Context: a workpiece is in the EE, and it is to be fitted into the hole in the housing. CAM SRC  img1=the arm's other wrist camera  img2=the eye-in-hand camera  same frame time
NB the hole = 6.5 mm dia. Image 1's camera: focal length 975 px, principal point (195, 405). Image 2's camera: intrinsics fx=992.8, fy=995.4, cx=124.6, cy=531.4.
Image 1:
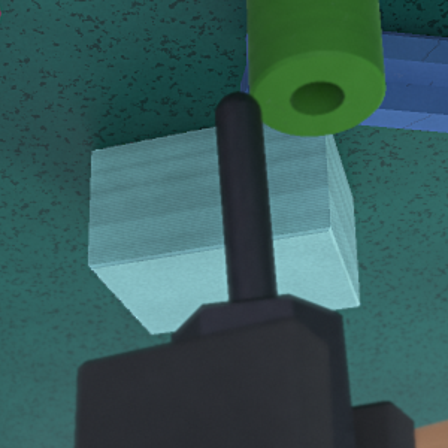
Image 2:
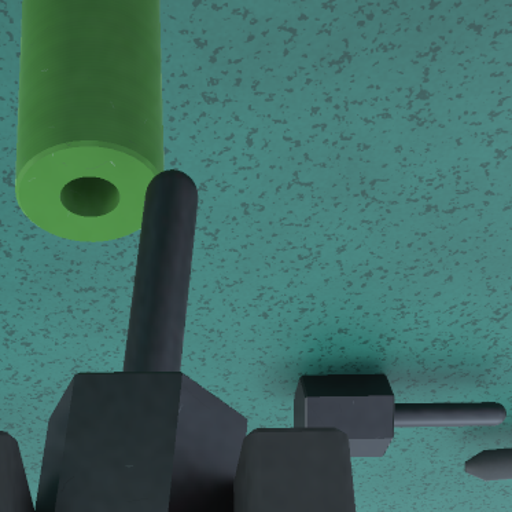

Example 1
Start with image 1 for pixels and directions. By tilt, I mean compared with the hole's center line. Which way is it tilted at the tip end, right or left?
left
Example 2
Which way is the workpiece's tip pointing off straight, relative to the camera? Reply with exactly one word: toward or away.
toward
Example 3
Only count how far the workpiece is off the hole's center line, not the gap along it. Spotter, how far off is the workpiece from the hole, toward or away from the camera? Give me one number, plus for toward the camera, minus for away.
+5.5 mm
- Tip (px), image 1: (236, 95)
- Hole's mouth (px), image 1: (317, 98)
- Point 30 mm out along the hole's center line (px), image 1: (330, 331)
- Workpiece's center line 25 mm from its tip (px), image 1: (253, 304)
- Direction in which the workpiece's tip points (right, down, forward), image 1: [-0.06, -0.97, 0.23]
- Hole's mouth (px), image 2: (90, 197)
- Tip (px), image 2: (174, 176)
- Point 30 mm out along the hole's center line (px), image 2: (88, 450)
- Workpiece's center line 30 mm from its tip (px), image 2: (142, 445)
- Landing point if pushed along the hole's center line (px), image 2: (173, 154)
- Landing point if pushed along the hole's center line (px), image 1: (236, 74)
